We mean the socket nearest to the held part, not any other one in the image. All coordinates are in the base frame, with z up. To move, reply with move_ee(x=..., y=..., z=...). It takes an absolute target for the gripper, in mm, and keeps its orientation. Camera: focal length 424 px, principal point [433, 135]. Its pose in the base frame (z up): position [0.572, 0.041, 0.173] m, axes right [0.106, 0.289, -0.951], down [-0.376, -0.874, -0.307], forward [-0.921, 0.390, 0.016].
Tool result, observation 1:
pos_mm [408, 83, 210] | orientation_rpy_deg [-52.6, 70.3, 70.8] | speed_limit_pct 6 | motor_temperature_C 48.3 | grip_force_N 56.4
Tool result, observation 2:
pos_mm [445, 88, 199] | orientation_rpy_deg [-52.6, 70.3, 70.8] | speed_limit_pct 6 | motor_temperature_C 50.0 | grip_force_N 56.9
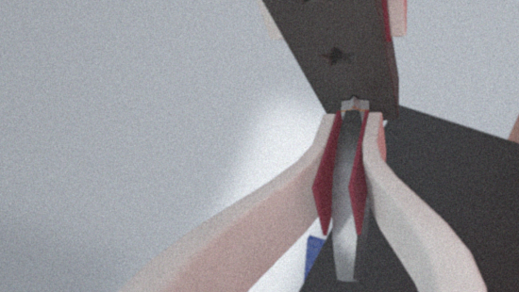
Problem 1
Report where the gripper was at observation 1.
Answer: [408, 83, 210]
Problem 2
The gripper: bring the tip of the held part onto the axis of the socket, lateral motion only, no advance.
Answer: move_ee(x=445, y=88, z=199)
